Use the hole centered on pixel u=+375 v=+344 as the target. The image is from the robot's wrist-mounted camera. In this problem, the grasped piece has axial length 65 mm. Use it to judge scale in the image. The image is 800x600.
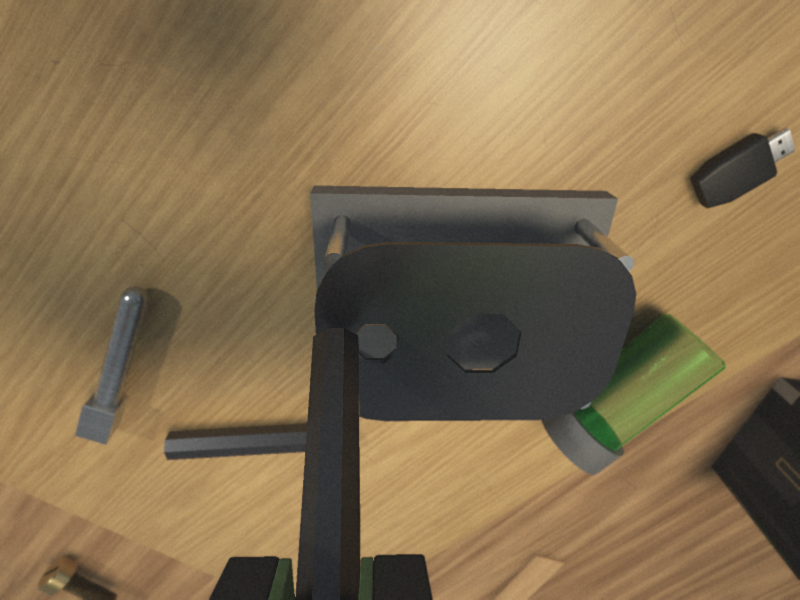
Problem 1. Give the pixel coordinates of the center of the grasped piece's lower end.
[336, 341]

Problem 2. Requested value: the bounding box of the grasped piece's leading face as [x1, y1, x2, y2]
[313, 327, 358, 353]

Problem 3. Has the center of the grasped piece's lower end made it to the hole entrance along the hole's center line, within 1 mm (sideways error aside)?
no

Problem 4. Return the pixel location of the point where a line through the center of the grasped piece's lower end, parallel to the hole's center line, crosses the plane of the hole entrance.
[338, 324]

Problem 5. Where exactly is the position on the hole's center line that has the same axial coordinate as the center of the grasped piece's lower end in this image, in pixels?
[374, 361]

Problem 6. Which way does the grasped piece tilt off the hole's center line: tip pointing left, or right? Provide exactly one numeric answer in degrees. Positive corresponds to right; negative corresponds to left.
-4

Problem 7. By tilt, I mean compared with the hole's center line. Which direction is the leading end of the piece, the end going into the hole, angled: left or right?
left

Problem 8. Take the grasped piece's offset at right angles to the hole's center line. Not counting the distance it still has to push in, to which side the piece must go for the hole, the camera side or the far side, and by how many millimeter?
To the far side, 5 mm.

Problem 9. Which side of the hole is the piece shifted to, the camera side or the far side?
The camera side, 5 mm.

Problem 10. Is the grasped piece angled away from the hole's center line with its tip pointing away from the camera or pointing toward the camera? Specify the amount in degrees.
toward, 20°

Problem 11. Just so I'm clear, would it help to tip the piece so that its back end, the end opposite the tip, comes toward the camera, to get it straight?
Yes

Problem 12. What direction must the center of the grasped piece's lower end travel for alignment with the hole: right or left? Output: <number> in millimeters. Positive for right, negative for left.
10

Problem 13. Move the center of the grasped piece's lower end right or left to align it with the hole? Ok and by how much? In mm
right, 10 mm
